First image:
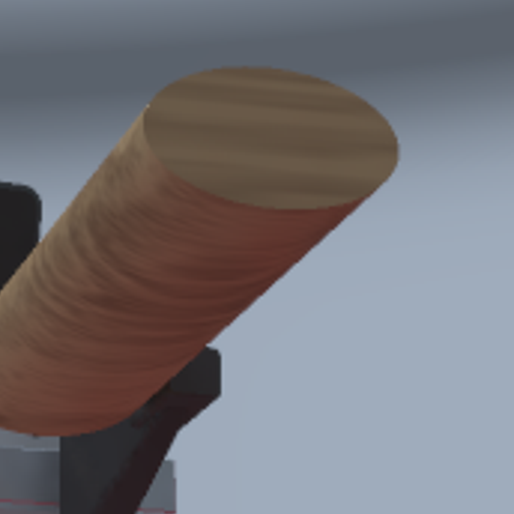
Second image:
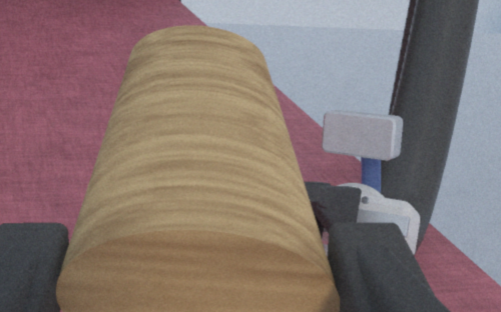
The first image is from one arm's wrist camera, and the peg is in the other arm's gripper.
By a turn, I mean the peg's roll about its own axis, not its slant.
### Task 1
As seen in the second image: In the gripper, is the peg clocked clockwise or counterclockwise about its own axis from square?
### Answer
Clockwise
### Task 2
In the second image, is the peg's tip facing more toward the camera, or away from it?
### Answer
Away
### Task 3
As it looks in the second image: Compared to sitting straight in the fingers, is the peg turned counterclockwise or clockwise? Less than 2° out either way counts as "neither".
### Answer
Clockwise
